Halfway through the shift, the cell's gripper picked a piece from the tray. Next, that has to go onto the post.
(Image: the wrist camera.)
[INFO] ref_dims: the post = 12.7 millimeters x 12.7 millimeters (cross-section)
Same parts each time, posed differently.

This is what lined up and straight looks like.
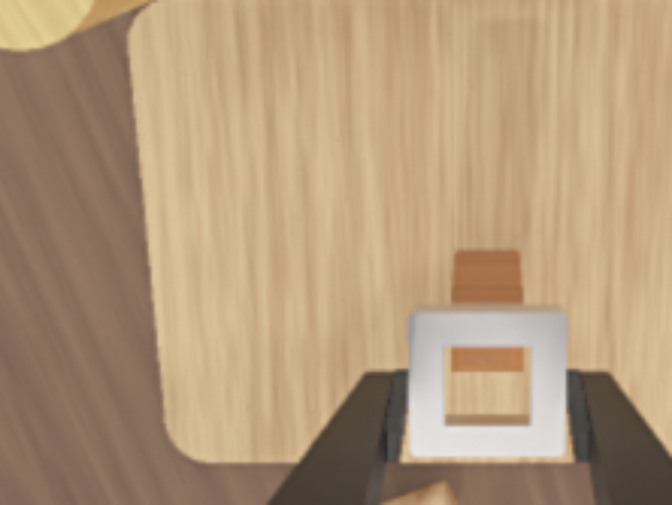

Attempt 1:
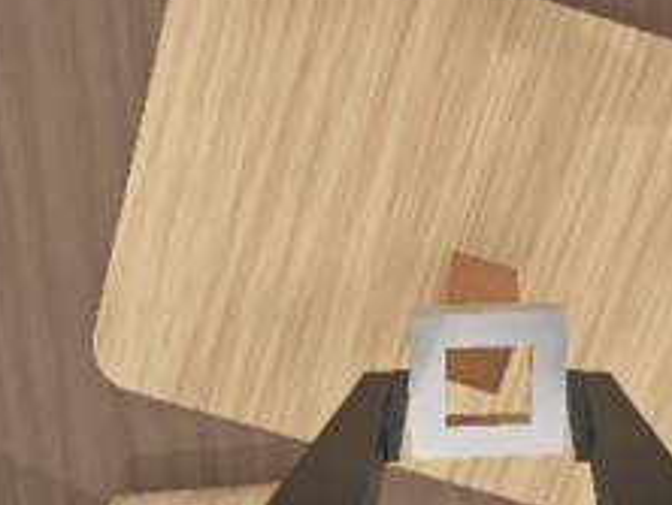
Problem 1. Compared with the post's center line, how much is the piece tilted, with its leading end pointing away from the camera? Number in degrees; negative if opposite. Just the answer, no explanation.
-0.9
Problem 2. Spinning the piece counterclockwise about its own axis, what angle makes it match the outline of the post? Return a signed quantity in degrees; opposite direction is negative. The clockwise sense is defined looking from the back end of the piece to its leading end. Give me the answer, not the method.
-17.7
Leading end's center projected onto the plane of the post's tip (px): (485, 366)
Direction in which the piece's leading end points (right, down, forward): [-0.09, -0.34, 0.94]

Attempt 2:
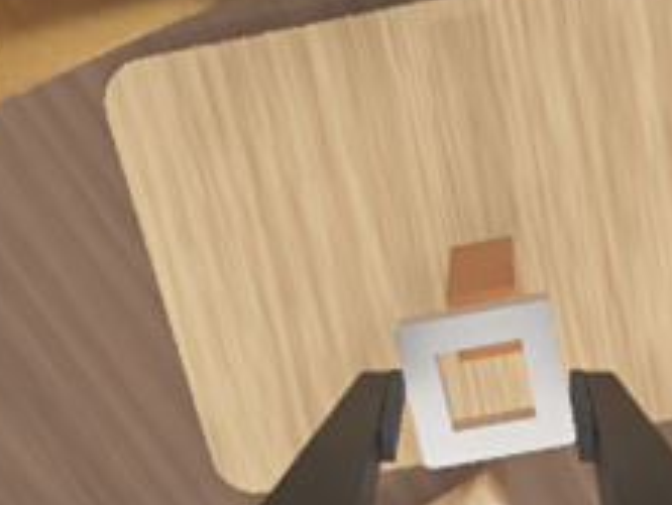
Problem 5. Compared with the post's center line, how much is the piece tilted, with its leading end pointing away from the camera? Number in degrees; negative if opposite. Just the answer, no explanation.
0.2
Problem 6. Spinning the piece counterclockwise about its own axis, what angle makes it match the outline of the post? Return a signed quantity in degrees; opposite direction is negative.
0.0
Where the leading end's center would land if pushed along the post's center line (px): (486, 328)
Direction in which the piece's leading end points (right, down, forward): [0.00, -0.32, 0.95]

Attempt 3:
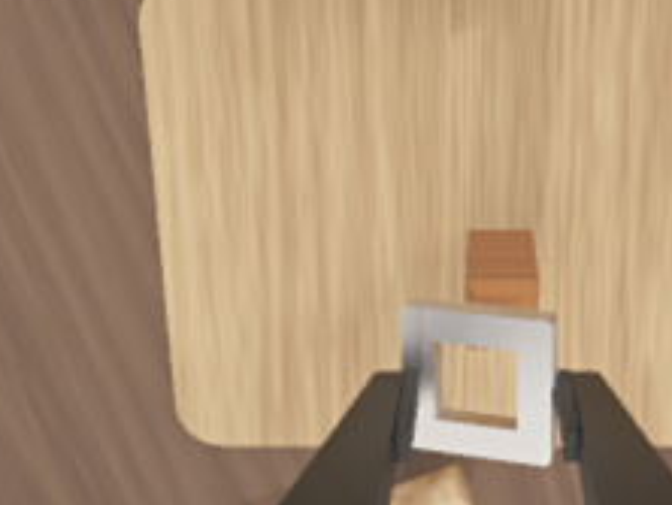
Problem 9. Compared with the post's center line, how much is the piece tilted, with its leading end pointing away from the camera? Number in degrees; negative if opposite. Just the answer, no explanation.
-1.7
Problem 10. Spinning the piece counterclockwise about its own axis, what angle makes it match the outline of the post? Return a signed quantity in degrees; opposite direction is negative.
0.0
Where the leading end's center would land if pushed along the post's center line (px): (483, 342)
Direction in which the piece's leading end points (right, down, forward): [0.29, -0.34, 0.90]

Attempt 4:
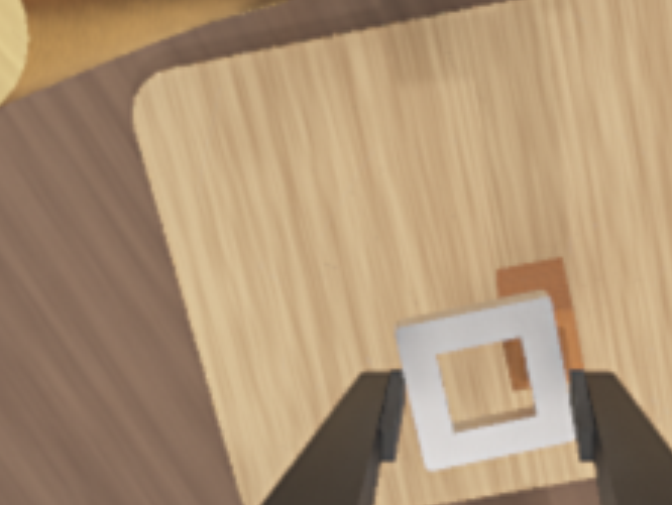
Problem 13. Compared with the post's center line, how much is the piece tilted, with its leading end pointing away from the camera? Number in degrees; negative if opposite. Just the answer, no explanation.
0.6
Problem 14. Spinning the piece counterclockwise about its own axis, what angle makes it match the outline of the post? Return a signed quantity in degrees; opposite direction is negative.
0.1
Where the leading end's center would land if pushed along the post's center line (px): (485, 361)
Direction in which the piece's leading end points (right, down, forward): [-0.07, -0.28, 0.96]

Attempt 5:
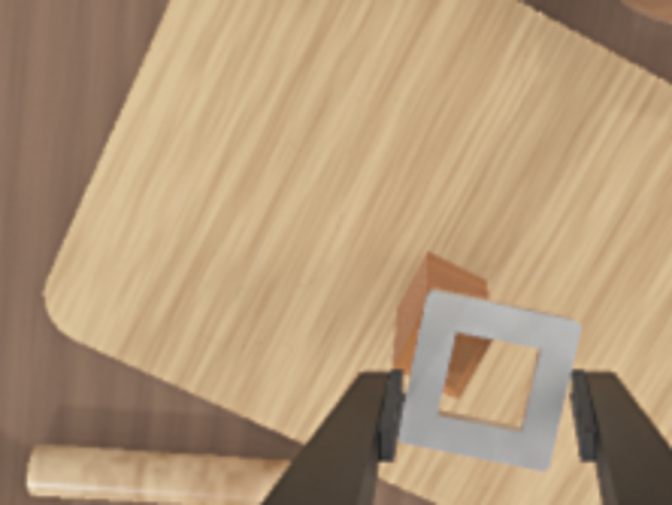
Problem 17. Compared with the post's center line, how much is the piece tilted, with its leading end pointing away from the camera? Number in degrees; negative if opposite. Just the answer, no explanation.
11.4
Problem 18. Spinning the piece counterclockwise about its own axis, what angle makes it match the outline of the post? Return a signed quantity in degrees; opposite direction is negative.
-15.3
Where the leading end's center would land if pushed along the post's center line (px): (486, 364)
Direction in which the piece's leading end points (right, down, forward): [-0.04, -0.12, 0.99]

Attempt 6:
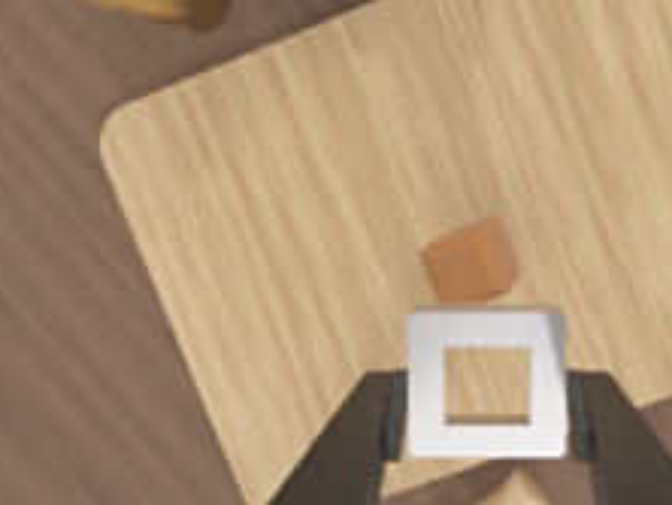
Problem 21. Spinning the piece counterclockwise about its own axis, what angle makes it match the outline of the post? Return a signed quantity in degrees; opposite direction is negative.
21.7
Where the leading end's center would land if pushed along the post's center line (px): (496, 352)
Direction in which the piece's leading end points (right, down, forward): [0.00, -0.32, 0.95]
